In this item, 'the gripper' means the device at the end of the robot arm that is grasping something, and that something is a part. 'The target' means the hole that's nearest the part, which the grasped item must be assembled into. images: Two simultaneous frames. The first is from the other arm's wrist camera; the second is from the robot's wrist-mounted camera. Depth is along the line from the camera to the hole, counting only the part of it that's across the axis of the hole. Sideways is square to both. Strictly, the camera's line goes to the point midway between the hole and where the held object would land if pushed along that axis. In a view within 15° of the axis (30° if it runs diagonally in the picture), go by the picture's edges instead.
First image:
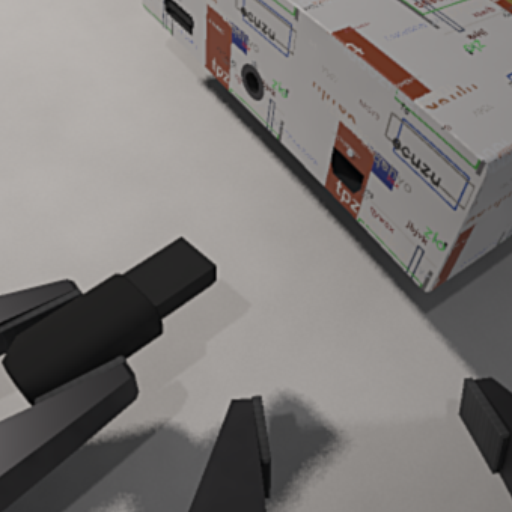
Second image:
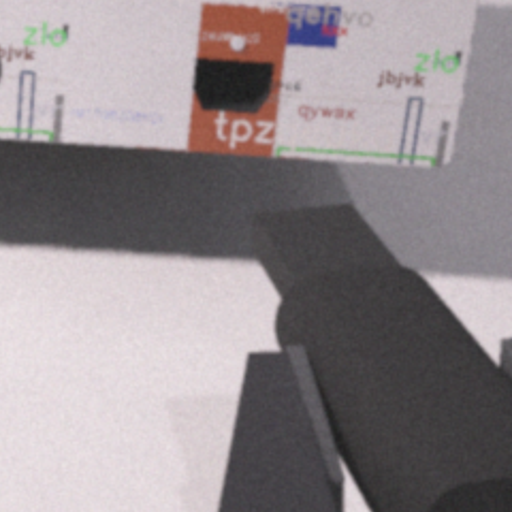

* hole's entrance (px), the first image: [345, 172]
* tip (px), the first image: [200, 262]
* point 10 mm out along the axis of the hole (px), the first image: [316, 186]
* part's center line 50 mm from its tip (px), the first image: [20, 381]
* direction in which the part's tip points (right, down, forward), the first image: [0.77, -0.48, 0.42]
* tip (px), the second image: [301, 239]
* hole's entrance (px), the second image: [232, 86]
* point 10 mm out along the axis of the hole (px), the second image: [240, 109]
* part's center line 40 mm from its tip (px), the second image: [437, 437]
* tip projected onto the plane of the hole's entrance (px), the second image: [250, 101]
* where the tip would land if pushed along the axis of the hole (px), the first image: [352, 185]

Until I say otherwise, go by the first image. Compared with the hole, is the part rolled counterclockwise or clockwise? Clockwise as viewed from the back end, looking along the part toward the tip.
counterclockwise

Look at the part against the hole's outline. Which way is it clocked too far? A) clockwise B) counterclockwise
B

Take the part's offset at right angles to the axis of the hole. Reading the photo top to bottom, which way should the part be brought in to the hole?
Toward the top

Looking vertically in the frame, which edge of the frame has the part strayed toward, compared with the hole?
The bottom edge

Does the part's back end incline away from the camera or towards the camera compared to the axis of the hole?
towards

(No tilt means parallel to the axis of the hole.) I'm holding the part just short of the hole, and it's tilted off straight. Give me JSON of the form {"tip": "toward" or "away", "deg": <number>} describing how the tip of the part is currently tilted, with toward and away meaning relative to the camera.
{"tip": "away", "deg": 5.1}

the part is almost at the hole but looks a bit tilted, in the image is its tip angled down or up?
its tip is angled up.

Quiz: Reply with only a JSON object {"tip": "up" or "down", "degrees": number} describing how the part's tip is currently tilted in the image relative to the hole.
{"tip": "up", "degrees": 6.8}
